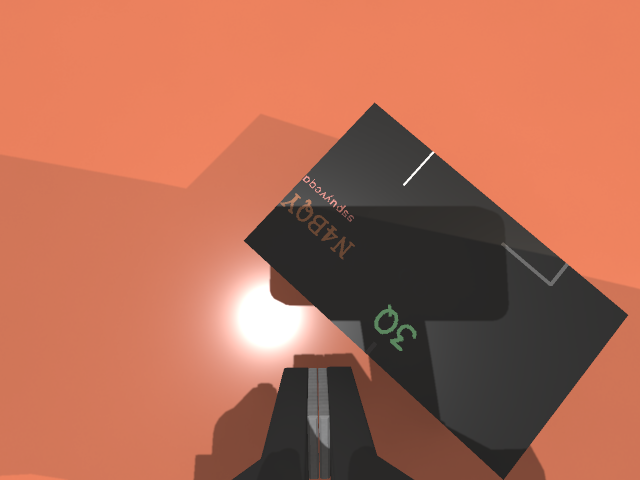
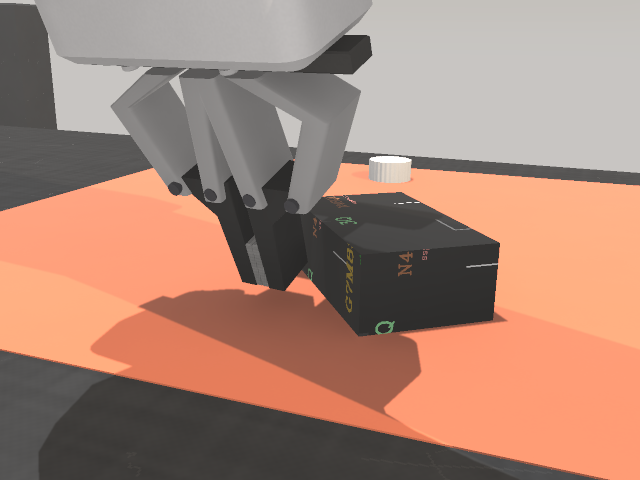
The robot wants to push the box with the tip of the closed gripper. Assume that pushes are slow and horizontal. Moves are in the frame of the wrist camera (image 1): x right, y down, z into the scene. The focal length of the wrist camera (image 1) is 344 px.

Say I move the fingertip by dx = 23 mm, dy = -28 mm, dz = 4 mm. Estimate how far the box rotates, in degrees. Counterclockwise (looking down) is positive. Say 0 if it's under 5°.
0
